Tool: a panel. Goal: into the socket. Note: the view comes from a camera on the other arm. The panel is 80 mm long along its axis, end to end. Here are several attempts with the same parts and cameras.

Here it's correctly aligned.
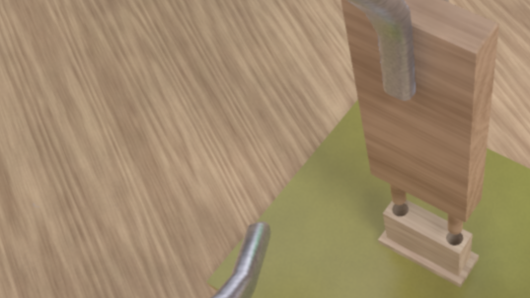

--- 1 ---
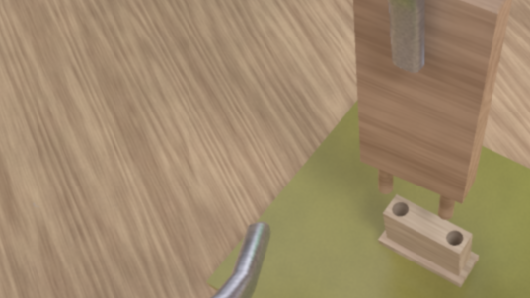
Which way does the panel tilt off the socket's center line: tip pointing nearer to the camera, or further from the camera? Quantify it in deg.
2.4 degrees nearer
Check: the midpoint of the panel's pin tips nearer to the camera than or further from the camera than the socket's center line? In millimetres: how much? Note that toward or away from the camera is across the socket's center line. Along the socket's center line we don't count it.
2.1 mm further
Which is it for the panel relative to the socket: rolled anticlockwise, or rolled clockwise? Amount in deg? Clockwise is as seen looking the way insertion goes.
6.2 degrees anticlockwise
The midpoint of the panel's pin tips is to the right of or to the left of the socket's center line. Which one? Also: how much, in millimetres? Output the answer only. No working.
3.2 mm left
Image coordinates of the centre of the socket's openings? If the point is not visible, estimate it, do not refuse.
(427, 223)
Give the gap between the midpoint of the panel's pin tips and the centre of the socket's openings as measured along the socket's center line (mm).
9.7
